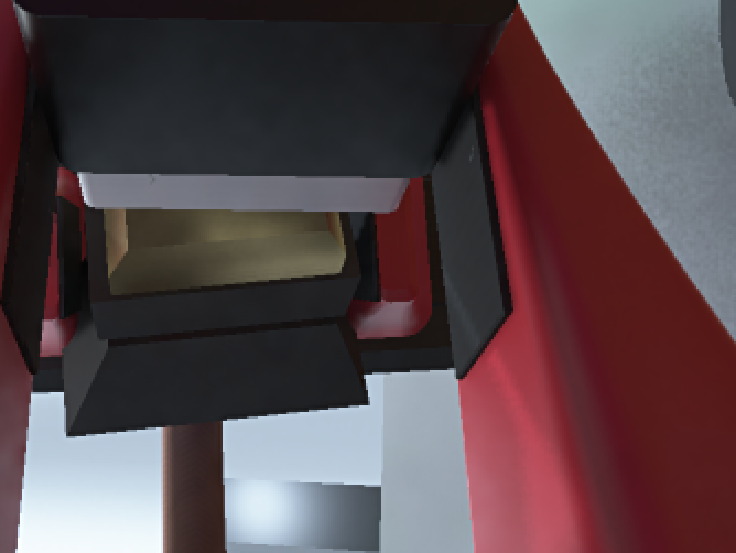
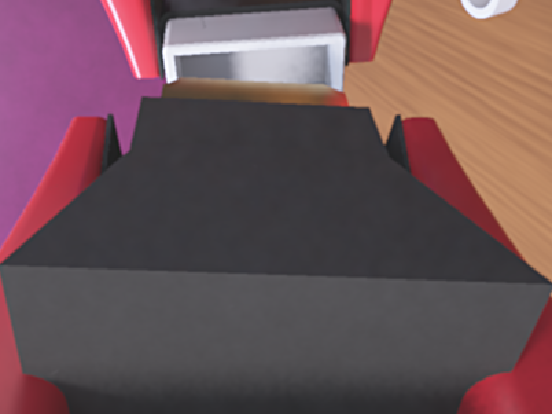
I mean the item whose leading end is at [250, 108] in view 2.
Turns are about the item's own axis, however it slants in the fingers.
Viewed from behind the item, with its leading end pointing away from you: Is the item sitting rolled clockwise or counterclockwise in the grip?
clockwise
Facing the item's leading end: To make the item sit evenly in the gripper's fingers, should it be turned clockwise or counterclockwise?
clockwise
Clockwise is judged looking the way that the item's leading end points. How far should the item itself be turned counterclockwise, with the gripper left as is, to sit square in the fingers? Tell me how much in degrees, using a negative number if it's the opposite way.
3
